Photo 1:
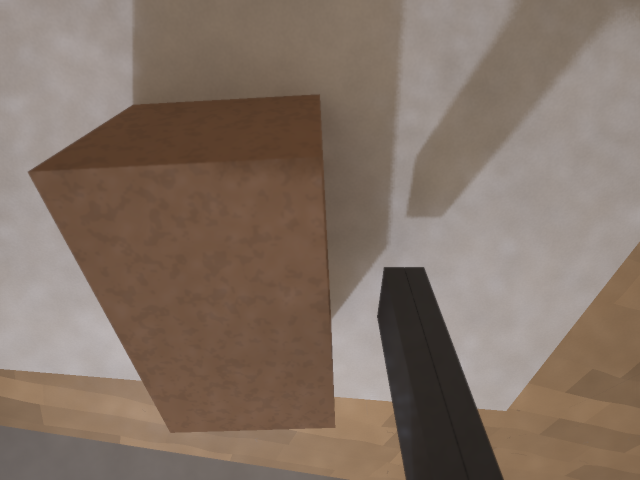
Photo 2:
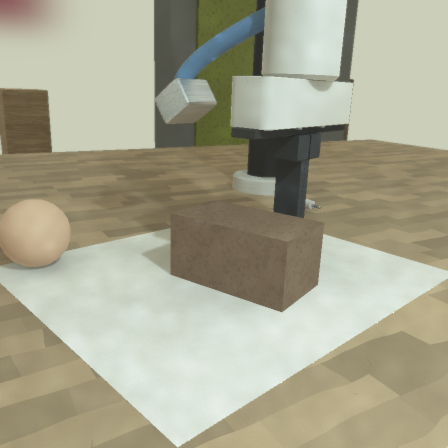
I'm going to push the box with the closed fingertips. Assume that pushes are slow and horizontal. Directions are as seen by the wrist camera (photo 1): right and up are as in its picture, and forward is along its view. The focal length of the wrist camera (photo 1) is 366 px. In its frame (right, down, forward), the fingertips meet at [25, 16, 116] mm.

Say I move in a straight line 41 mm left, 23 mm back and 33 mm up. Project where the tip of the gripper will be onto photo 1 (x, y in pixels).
[254, 175]

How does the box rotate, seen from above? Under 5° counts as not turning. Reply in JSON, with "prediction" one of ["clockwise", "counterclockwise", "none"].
{"prediction": "counterclockwise"}

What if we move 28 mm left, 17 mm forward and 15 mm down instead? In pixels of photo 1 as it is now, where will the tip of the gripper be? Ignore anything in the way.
[311, 326]

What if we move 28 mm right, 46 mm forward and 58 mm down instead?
[439, 409]
